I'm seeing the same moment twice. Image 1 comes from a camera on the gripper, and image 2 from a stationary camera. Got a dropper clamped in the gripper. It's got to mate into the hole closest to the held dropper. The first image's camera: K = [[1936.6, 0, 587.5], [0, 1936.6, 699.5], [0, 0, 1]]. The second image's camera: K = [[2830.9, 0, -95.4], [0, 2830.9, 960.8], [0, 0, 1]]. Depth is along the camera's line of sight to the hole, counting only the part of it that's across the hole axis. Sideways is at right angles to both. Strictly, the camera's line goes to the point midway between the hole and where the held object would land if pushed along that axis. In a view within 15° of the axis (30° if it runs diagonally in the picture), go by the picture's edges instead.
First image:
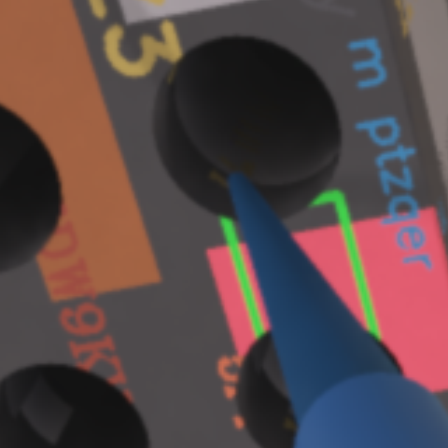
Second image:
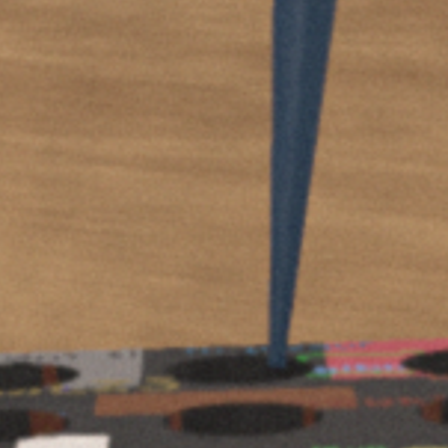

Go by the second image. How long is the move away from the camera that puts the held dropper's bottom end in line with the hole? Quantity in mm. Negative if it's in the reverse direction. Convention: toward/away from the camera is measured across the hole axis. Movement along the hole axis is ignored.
+1.8
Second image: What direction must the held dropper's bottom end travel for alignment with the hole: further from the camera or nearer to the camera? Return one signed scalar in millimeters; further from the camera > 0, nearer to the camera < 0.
+1.8
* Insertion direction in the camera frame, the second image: [0.05, 0.92, 0.38]
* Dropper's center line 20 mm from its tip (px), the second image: x=291, y=170
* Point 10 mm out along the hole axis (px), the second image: x=238, y=272
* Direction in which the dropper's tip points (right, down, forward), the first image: [-0.31, -0.54, 0.78]
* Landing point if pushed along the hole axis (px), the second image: x=276, y=371
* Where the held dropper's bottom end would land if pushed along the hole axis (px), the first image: x=238, y=180
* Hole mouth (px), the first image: x=247, y=132
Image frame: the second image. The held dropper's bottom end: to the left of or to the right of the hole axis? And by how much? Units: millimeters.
3.8 mm right
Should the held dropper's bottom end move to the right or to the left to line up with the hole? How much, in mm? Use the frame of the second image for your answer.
3.8 mm left
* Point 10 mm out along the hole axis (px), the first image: x=228, y=169
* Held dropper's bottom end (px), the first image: x=237, y=181
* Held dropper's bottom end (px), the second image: x=276, y=367
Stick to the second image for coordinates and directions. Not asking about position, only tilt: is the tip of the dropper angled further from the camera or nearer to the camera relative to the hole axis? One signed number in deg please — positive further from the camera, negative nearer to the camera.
-18
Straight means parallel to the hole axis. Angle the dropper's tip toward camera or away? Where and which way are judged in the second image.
away
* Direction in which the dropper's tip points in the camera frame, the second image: [-0.07, 0.99, 0.10]
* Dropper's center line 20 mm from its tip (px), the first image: x=282, y=269
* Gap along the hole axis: 0.4 mm
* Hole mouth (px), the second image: x=239, y=369
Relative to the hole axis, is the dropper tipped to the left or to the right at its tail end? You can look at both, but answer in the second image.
Right
